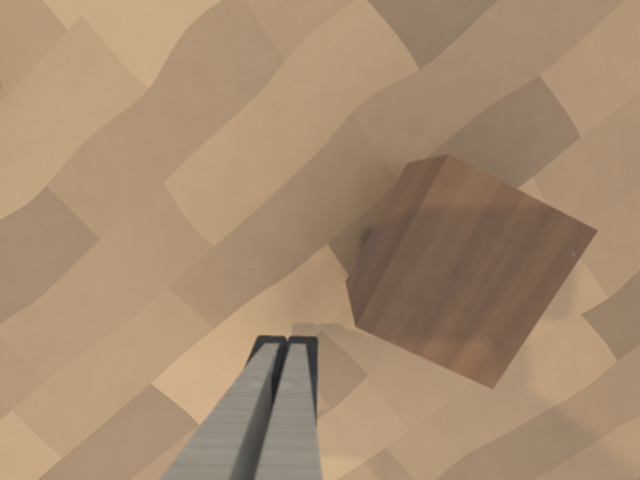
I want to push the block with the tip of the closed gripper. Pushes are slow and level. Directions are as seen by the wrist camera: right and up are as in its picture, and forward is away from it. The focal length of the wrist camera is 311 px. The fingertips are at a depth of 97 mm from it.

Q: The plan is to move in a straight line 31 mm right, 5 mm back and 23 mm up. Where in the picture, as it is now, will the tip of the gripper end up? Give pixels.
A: (389, 291)

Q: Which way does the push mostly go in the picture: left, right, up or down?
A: right

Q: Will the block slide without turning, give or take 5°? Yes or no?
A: No

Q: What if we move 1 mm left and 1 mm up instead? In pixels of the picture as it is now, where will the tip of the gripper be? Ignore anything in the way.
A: (283, 360)

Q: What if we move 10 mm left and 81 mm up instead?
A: (255, 102)

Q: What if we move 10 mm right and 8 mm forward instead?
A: (318, 353)
